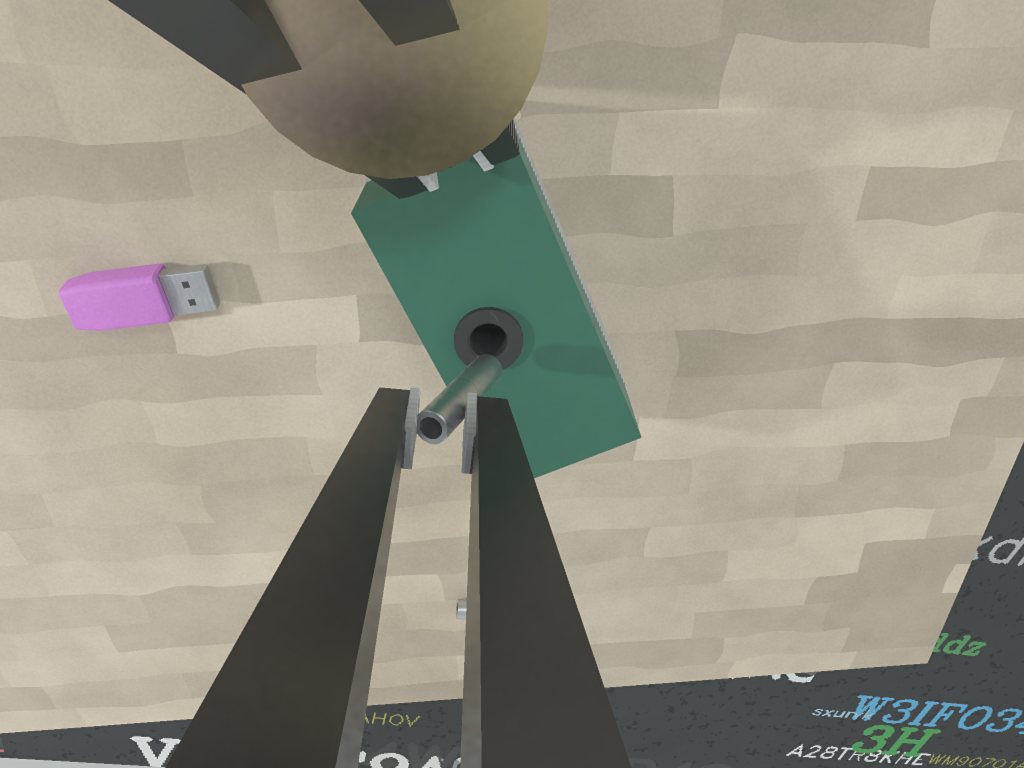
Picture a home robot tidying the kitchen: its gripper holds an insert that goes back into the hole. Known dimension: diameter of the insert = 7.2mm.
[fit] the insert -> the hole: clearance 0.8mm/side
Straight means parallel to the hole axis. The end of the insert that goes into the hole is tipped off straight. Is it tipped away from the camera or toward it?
away

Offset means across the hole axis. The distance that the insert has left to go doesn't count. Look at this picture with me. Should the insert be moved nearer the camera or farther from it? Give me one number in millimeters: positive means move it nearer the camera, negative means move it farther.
+3.0 mm

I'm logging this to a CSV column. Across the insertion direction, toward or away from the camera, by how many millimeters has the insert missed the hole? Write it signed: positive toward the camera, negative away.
-3.0

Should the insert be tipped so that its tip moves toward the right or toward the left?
Its tip should move toward the left.

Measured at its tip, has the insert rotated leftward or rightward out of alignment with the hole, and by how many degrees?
Rightward, 21°

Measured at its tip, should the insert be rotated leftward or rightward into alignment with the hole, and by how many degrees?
Leftward, 21°
